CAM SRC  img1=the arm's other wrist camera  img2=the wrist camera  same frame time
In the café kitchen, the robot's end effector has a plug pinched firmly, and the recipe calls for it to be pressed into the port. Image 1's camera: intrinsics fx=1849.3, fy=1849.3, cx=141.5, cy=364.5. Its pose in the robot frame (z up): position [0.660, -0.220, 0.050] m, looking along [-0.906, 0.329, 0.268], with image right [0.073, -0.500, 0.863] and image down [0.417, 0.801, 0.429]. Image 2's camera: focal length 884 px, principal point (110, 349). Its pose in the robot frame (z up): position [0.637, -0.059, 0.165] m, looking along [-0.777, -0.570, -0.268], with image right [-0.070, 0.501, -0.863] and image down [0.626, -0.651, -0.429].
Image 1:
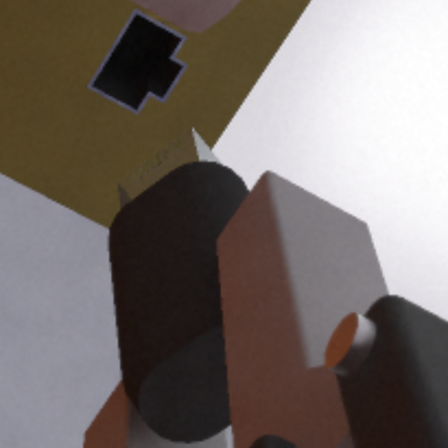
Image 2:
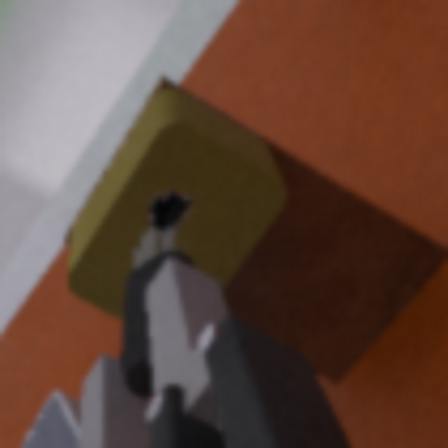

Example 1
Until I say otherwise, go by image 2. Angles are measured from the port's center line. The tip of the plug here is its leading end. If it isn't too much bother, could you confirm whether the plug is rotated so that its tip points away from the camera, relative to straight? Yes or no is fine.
No

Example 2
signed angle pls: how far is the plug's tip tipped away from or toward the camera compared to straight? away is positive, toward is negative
-3°

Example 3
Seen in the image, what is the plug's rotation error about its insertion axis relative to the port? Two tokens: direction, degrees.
clockwise 22

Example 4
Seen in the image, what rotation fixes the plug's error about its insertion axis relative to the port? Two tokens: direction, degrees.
anticlockwise 22

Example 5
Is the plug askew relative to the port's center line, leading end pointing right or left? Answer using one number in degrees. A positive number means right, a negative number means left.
4

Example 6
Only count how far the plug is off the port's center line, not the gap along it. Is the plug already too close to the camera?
Yes

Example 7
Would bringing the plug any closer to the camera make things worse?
Yes

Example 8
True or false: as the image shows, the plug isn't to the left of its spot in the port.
False
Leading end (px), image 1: (170, 173)
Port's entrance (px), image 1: (136, 62)
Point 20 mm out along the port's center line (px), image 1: (136, 123)
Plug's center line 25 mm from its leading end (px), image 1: (186, 257)
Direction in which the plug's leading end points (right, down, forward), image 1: [-0.06, -0.47, 0.88]
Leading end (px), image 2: (161, 247)
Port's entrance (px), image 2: (170, 212)
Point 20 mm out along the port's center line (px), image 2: (174, 242)
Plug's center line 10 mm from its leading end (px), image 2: (160, 266)
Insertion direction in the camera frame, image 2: [0.00, -0.53, 0.85]
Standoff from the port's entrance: 28.8 mm
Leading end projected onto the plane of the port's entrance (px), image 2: (156, 204)
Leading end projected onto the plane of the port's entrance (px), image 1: (167, 81)

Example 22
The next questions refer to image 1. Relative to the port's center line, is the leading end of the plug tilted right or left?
Left

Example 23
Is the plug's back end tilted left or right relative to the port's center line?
Right
